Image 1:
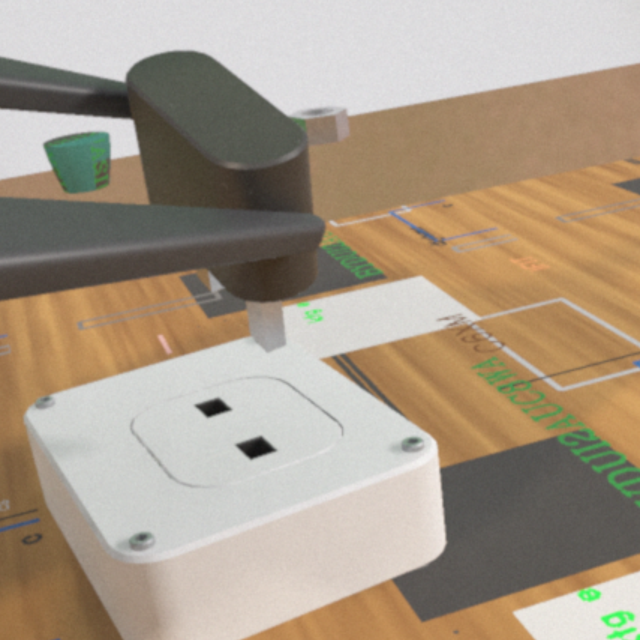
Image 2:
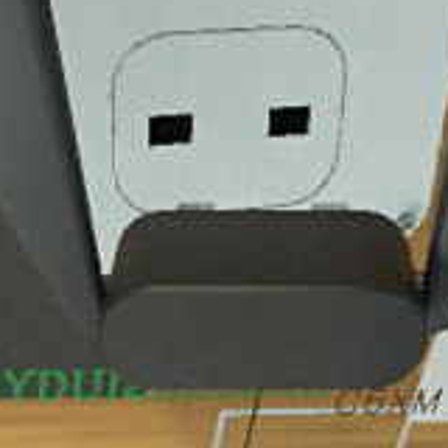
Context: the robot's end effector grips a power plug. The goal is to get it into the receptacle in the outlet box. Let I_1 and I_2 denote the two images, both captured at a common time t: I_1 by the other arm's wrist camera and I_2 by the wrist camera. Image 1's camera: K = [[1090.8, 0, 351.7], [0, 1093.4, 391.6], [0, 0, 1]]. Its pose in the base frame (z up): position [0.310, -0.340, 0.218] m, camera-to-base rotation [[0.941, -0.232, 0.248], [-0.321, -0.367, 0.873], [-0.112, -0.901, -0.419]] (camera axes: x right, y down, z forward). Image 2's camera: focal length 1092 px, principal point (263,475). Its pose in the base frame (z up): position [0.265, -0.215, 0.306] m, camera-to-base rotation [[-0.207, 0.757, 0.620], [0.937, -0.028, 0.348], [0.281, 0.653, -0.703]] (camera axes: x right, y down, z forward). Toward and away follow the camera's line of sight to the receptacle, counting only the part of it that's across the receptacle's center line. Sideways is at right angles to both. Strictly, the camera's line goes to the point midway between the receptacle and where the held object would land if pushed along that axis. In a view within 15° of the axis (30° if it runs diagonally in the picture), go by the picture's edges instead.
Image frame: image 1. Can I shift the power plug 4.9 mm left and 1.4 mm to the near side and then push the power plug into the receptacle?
Not yet. Swing the power plug's rear end 17° to the far side, pivoting on its leading end. Twist it 3° clockwise, as seen from its rear end. Then make that move, and push it straight in.
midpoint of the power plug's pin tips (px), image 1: (240,311)
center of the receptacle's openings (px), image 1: (233,426)
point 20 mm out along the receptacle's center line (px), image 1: (216,331)
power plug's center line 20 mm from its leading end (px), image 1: (227,220)
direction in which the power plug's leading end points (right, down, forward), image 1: [0.04, 0.75, 0.66]
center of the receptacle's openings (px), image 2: (230,125)
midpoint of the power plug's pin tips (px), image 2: (263,212)
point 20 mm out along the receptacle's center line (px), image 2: (262,177)
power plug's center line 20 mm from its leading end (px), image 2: (263,267)
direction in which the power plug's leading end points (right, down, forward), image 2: [0.00, -0.61, 0.79]
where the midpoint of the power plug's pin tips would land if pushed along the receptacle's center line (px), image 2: (228,152)
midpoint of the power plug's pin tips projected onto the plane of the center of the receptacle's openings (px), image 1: (258,419)

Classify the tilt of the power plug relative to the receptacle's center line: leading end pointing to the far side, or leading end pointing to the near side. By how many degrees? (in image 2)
far side, 12°

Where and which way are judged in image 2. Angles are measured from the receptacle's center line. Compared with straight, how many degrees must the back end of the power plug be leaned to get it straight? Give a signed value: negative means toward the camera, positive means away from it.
+12°
